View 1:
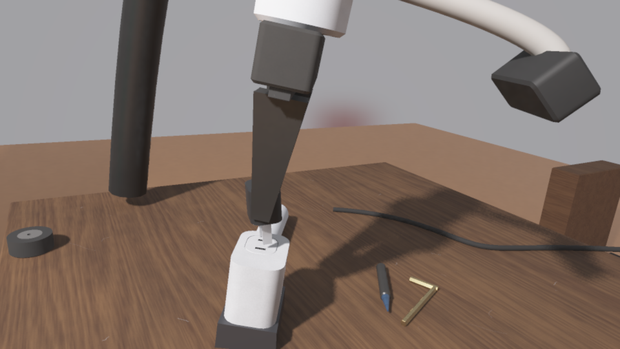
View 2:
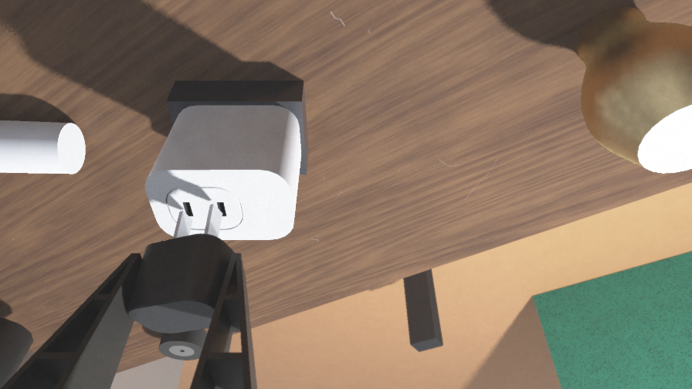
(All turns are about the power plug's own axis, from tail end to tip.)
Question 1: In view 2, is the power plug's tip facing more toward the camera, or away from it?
away
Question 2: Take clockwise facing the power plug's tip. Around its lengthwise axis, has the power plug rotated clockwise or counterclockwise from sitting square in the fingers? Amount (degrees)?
clockwise, 19°
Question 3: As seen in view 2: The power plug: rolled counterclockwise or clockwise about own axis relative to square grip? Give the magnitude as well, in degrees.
counterclockwise, 19°
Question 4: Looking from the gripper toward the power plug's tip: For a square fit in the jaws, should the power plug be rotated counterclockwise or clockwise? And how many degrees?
clockwise, 19°
